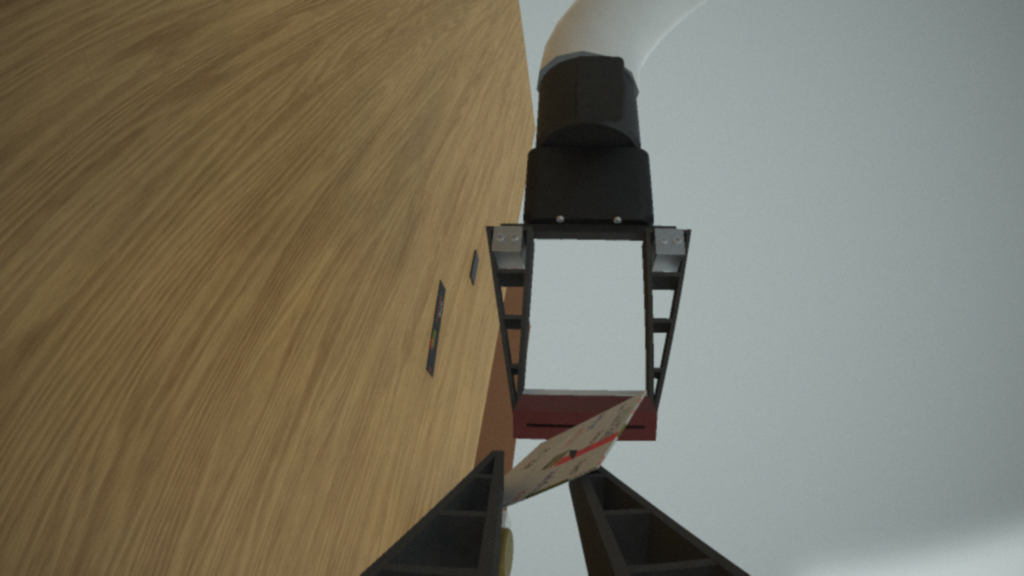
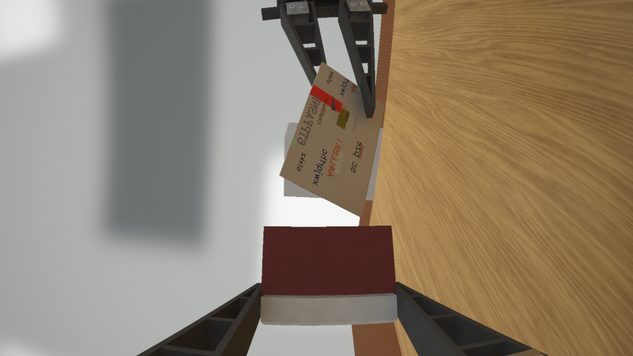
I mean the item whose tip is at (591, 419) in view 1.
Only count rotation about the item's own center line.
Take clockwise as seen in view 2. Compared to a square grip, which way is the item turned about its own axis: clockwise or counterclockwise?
clockwise
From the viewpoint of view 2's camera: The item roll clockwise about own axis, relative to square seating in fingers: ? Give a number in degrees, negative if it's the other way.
32
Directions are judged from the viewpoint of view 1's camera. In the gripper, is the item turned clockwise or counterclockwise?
counterclockwise
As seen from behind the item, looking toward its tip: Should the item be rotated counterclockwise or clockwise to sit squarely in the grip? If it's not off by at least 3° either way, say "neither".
clockwise
